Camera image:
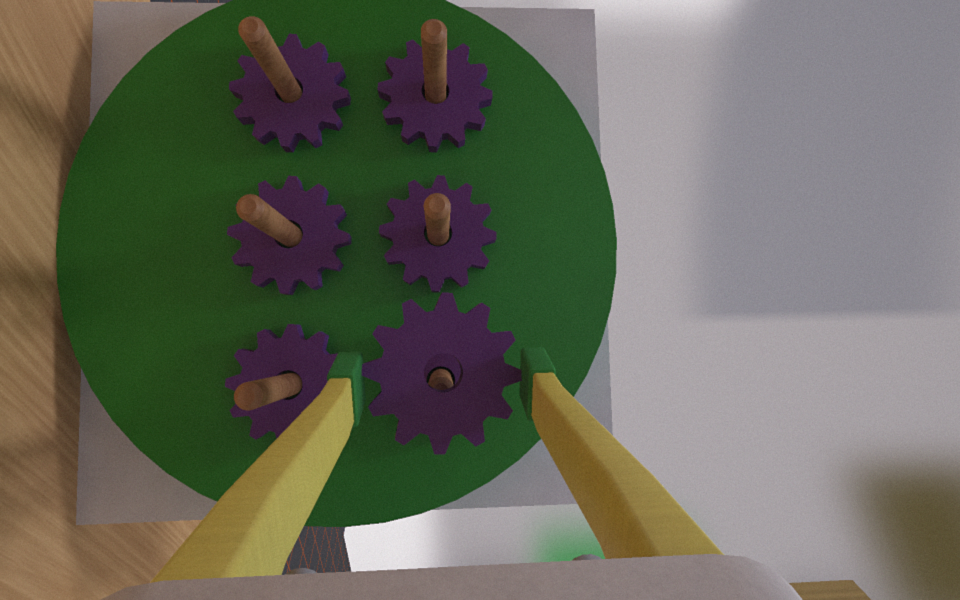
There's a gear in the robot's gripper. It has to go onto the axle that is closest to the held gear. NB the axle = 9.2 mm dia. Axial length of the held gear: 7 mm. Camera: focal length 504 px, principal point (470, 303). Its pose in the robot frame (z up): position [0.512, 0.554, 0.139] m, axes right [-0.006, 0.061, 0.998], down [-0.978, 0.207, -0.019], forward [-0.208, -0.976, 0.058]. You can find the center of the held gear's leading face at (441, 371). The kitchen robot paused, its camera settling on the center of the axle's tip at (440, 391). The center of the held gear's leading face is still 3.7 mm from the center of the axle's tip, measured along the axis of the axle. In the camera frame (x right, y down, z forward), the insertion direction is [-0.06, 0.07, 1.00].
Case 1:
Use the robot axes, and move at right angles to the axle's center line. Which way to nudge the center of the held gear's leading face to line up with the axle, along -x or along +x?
-x

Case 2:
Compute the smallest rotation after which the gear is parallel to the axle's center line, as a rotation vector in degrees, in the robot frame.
[-4, 1, -1]

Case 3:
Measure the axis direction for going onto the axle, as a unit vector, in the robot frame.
[-0.28, -0.96, 0.00]

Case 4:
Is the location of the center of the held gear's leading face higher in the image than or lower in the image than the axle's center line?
Higher

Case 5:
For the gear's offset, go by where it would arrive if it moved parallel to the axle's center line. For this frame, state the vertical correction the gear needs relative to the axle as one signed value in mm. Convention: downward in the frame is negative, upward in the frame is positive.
-6.8 mm

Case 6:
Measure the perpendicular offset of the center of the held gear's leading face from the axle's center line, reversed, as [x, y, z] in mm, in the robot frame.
[-6.5, 1.9, -0.6]
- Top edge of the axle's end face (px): (440, 382)
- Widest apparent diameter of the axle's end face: 17 px
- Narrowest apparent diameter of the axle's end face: 16 px
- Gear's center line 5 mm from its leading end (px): (443, 372)
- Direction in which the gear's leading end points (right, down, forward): [-0.13, 0.06, 0.99]
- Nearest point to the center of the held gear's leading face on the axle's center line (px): (440, 392)
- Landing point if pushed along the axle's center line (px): (441, 370)
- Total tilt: 4°
